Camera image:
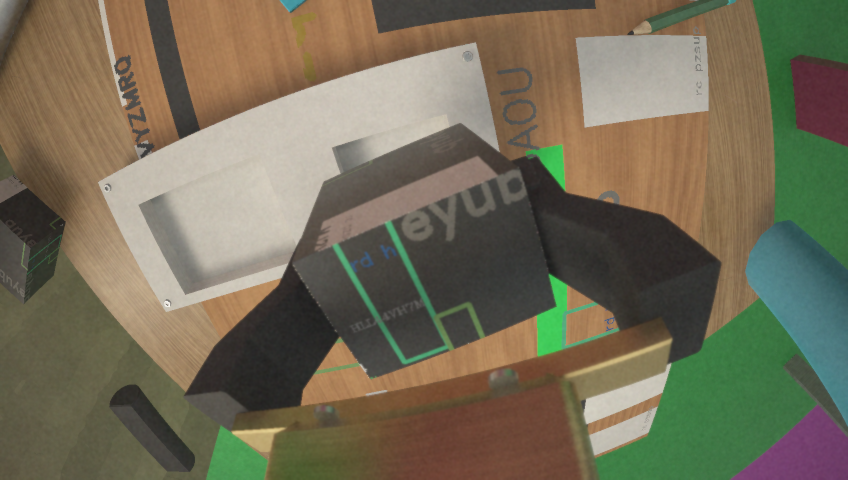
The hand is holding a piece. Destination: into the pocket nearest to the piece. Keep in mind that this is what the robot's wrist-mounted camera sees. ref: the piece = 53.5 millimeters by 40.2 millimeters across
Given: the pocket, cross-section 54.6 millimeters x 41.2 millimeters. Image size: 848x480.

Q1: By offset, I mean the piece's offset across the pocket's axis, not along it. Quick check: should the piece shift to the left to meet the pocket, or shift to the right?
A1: It should shift to the left.

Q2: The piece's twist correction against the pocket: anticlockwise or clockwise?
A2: The twist correction is clockwise.

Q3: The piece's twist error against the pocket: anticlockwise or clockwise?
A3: The twist error is anticlockwise.

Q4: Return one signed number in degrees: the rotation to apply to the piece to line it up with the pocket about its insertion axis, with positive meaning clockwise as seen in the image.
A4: 7
